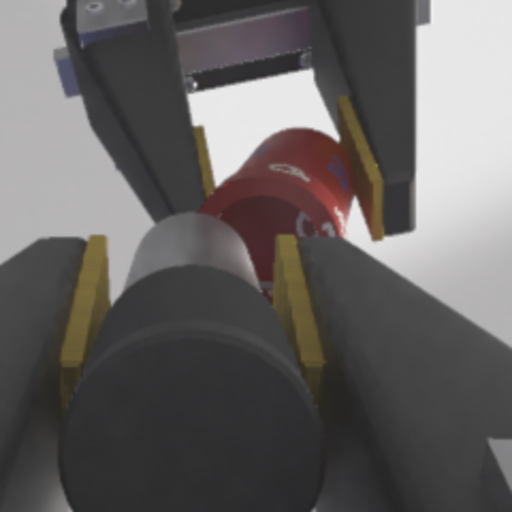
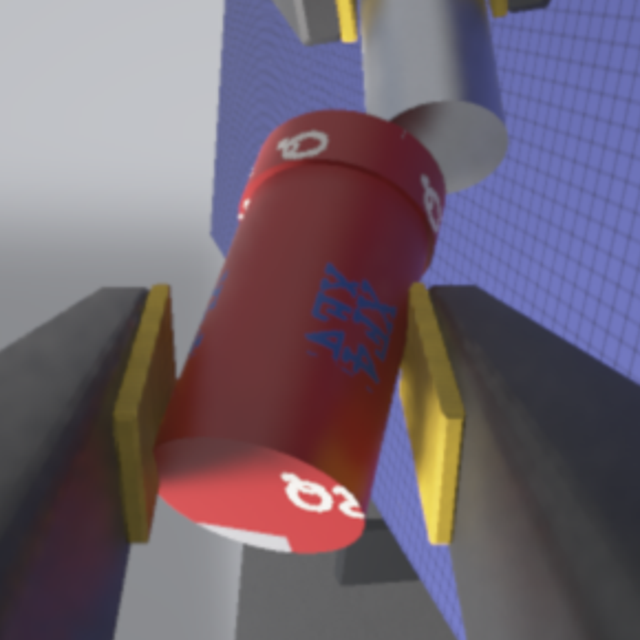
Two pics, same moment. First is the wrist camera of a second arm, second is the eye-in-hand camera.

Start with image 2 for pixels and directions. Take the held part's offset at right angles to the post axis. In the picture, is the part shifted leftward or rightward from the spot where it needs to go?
It's shifted leftward.
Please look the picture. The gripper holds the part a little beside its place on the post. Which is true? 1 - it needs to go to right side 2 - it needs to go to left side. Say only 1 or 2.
1
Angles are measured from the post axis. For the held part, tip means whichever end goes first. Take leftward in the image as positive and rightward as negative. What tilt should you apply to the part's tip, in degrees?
14°
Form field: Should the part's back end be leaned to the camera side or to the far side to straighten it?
The back end should be leaned 7° to the far side.
